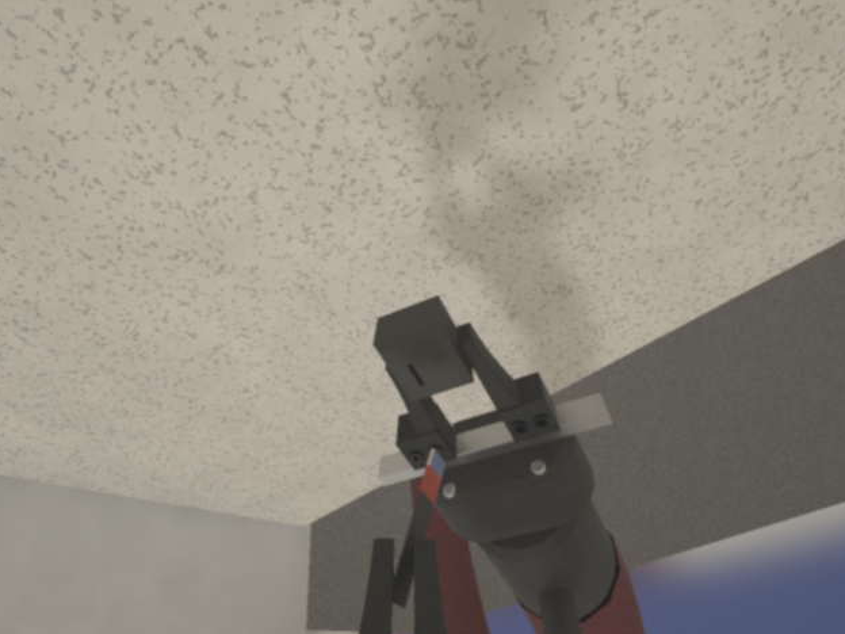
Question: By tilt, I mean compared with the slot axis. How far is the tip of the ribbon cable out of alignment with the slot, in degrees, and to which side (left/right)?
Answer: 15.9 degrees, right

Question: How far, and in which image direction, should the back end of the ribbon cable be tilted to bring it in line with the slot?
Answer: 15.9° to the right

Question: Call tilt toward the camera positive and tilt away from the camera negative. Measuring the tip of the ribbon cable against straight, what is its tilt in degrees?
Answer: +21.3°

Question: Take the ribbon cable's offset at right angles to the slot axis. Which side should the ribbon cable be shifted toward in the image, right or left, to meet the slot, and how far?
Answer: Left, 7 mm

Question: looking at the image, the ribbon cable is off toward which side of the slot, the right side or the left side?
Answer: the right side

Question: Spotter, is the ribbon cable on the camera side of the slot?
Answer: Yes
